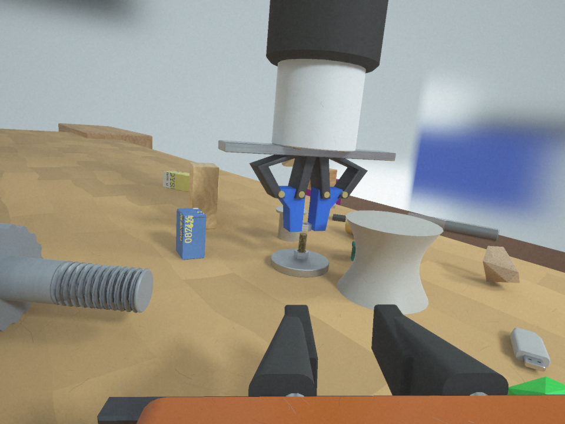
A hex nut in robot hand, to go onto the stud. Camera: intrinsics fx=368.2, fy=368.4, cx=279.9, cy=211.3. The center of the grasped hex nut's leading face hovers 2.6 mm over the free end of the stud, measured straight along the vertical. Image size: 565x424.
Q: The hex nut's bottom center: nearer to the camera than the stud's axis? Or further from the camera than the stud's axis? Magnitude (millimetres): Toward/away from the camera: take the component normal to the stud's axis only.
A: Unclear from this view: probably between 7.0 mm nearer and 5.0 mm further. A closer look or another angle would help.

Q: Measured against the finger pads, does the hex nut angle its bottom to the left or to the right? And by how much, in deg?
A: Hard to tell from this view: somewhere between 33° left and 5° right. A closer look or another angle would help.

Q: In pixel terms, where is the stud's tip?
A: (303, 233)

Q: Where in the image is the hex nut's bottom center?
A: (303, 230)

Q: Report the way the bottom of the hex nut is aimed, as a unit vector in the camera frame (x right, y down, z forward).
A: [-0.09, 0.97, 0.23]

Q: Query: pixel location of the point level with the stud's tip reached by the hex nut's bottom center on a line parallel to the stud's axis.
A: (303, 233)
